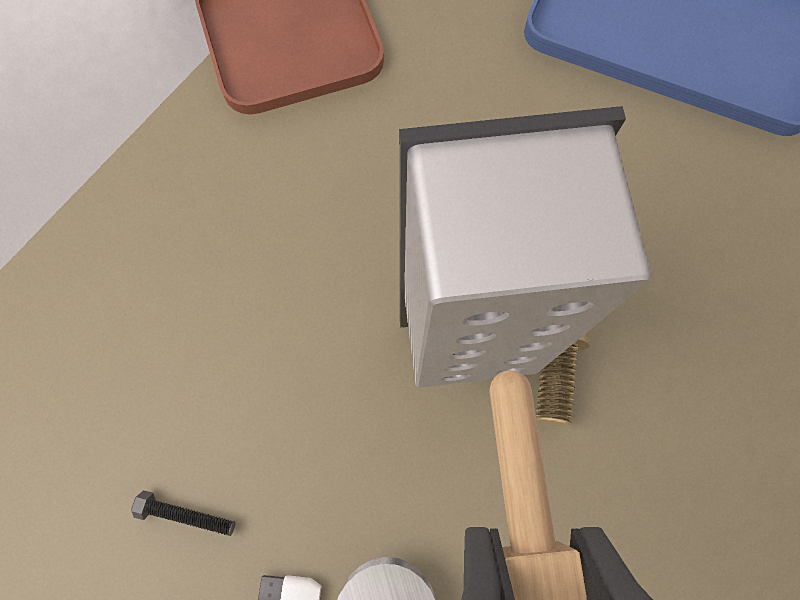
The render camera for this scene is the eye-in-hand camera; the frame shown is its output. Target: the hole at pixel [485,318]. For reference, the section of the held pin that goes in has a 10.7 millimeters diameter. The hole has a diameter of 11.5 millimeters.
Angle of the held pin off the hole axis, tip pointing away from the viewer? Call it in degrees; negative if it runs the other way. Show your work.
If it were straight, the held pin would be seen about 81° from end-on
It's seen about 83° from end-on
Its rear end leans 83 - 81 = 2° away from the viewer, so its tip points toward the viewer
=> -2
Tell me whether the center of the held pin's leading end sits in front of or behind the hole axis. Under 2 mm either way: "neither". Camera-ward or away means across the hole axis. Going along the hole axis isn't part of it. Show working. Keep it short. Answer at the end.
Tip at [507, 371], hole at [485, 318]
Gap along the axis ≈ 18.6 mm
Pushed straight in, it lands at [495, 302]
Its miss has a component of 14.5 px toward the viewer
Scale that way ≈ 0.92 px/mm
Offset = 14.5 / 0.92 = 15.8 mm
=> in front
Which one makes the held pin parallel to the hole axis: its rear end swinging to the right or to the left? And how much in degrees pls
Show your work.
Tip at [507, 371]
50 mm back along its center line: [538, 581]
If it were straight, that would be at [544, 581]
The difference has a component of 5.8 px to the left
At about 4.32 px/mm, that's 5.8 / 4.32 = 1.3 mm
Its rear end leans asin(1.3 / 50) = 1° that way, so its tip points to the right
=> 1° right
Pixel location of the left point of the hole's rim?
[466, 321]
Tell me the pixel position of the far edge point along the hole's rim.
[486, 323]
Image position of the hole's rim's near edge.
[484, 313]
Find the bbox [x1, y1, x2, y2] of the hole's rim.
[466, 312, 505, 324]
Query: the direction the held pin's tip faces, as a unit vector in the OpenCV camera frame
[-0.10, -0.96, 0.26]
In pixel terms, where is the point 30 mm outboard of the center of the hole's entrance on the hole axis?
[502, 422]
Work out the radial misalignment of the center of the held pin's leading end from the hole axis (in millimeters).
16.2
